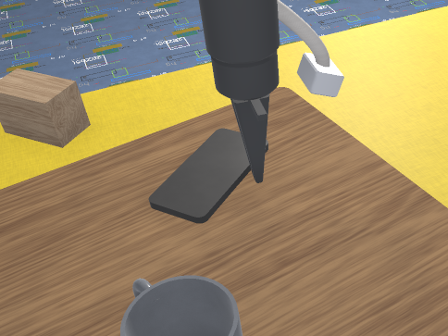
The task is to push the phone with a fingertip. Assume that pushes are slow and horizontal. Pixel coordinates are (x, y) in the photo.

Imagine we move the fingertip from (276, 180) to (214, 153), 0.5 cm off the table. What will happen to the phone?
It slides, and turns counterclockwise by about 35° (seen from above).
